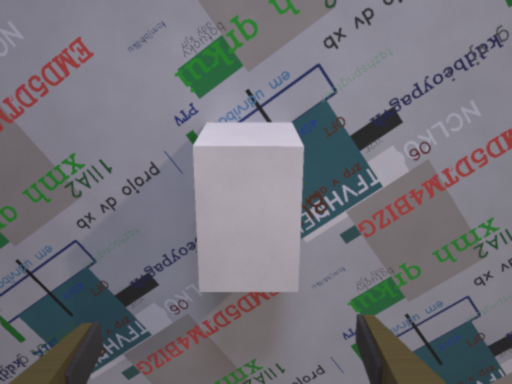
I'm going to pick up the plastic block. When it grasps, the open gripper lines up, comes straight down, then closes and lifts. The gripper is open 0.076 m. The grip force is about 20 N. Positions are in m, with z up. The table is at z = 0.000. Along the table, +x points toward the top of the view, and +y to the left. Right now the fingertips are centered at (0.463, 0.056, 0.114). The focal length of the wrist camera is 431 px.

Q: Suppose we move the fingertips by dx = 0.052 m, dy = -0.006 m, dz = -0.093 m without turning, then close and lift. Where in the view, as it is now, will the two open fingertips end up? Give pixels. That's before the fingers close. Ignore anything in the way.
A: (167, 114) and (330, 109)

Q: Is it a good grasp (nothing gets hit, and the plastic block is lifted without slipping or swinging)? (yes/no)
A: no
